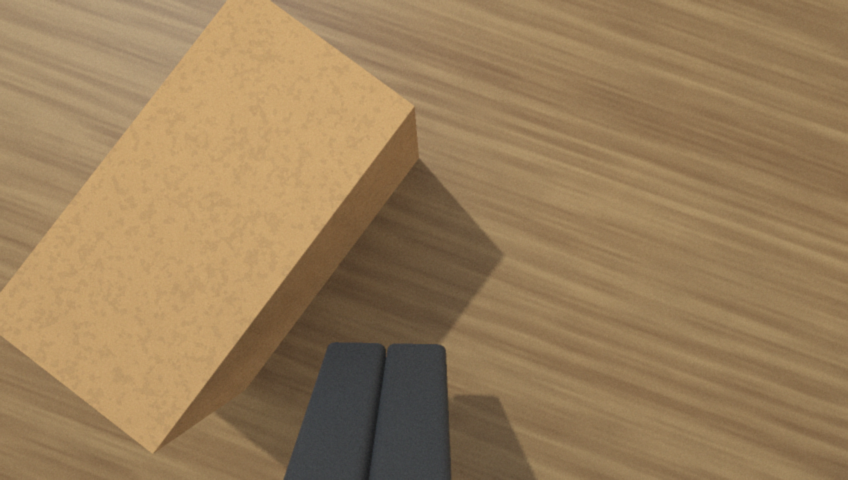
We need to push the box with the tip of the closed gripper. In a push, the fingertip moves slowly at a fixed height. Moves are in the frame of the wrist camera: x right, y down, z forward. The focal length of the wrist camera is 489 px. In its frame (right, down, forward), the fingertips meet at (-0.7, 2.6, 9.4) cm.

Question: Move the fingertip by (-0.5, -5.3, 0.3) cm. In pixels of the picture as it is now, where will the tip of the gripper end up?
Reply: (363, 103)

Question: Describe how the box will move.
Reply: It slides, and turns counterclockwise by about 25° (seen from above).
